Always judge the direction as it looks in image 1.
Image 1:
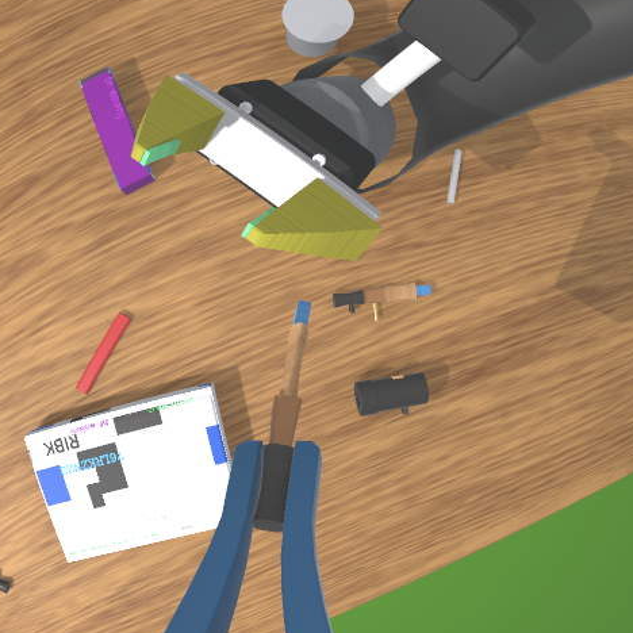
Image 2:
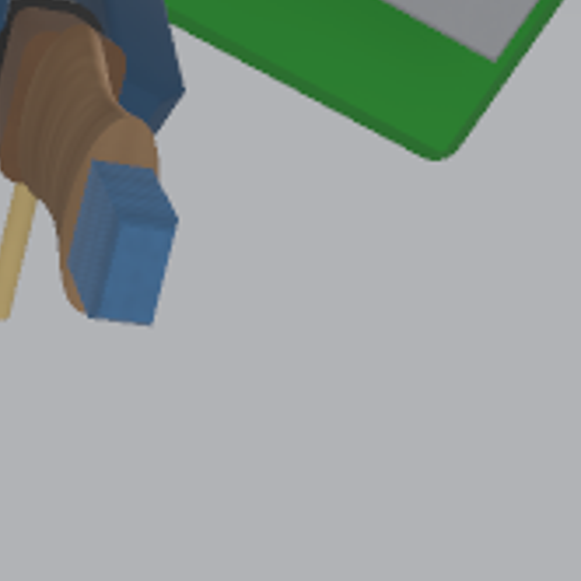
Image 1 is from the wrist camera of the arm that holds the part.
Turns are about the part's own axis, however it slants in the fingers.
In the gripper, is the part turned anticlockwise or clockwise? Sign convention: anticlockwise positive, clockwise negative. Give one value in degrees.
-18

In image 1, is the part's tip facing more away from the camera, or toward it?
Away
